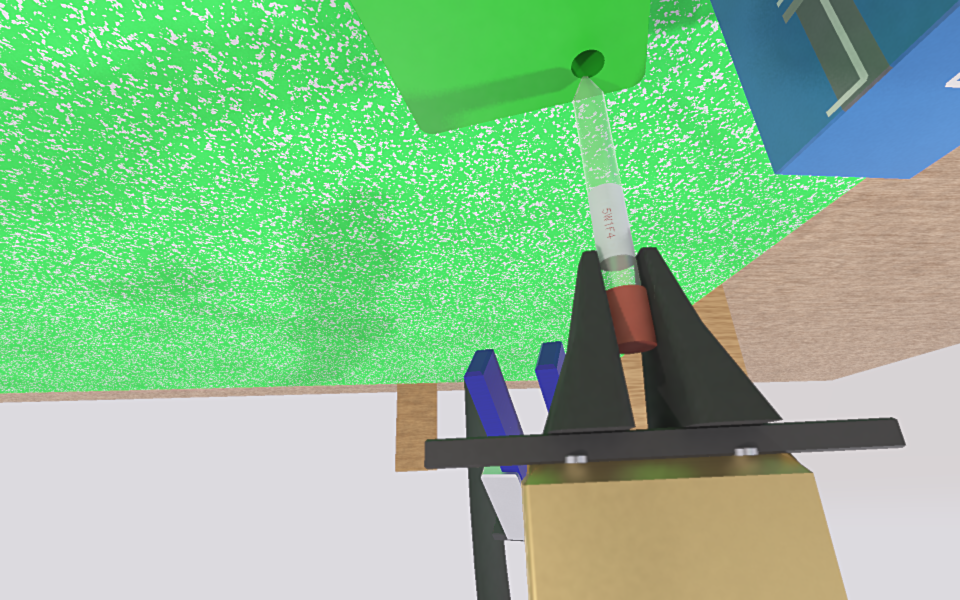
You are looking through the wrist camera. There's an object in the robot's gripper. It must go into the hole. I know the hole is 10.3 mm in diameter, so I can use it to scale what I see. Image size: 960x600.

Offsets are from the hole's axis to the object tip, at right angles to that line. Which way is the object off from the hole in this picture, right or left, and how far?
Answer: Left, 1.7 mm

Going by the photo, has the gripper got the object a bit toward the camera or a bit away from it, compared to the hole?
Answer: A bit away from the camera, 2.9 mm.

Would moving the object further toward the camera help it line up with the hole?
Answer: Yes
